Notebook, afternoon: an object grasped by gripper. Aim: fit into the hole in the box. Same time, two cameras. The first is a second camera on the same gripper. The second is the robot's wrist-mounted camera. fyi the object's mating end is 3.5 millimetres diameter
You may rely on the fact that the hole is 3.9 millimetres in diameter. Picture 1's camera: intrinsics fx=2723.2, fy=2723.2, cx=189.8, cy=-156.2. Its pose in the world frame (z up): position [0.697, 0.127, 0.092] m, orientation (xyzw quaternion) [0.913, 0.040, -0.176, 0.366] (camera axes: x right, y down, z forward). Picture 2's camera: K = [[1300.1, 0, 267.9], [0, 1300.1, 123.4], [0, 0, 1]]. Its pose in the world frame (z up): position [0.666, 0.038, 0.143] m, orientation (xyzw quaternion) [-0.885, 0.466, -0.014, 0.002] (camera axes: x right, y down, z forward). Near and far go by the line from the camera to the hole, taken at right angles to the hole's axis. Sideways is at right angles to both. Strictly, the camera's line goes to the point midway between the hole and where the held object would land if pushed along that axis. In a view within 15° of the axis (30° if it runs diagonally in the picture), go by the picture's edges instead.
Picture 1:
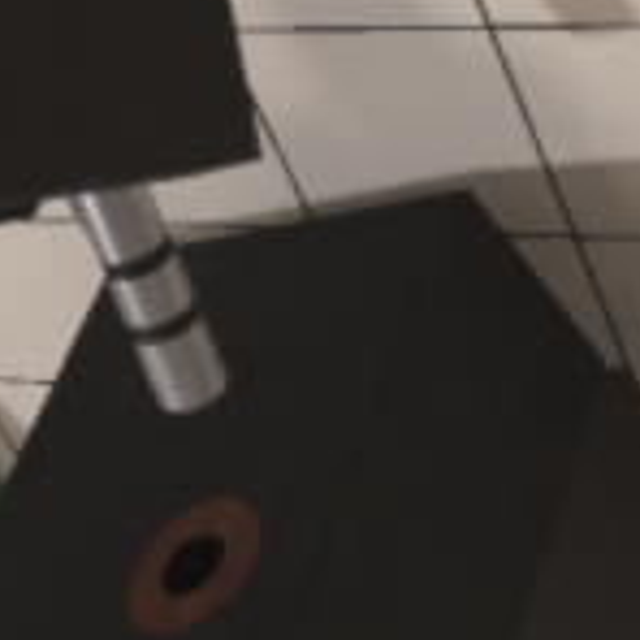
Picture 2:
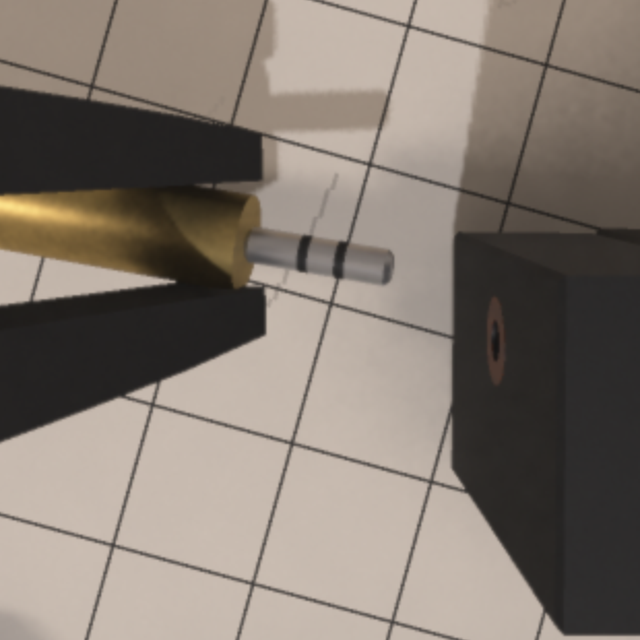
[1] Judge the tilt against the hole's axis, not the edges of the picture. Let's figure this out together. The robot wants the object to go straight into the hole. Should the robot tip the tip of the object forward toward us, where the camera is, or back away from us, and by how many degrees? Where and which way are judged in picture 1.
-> Back away from us, 3 degrees.
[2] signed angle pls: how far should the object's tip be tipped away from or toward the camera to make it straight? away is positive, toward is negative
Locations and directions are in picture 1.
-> +3°
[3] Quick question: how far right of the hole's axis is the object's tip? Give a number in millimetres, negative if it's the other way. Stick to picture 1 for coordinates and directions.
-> 5.6
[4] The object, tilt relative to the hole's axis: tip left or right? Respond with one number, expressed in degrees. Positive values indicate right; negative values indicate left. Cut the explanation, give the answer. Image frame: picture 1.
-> -17
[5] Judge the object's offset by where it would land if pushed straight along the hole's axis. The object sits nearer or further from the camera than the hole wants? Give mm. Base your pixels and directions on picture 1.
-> Nearer, 3.6 mm.
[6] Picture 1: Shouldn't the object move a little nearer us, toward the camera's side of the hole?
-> No
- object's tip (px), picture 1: (197, 397)
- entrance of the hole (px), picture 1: (193, 564)
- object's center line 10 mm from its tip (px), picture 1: (122, 219)
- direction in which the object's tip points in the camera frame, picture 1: [0.35, 0.89, 0.29]
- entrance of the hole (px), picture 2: (495, 340)
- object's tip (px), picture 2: (392, 268)
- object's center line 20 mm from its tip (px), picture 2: (187, 233)
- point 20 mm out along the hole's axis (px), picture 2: (275, 338)
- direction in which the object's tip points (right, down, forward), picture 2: [0.96, 0.14, -0.25]
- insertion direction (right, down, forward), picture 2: [1.00, 0.01, 0.02]
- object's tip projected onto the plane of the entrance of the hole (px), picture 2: (491, 269)
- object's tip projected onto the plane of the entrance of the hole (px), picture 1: (303, 517)
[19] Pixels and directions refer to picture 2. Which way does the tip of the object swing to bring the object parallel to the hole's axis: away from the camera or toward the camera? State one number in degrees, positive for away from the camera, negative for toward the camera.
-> 14
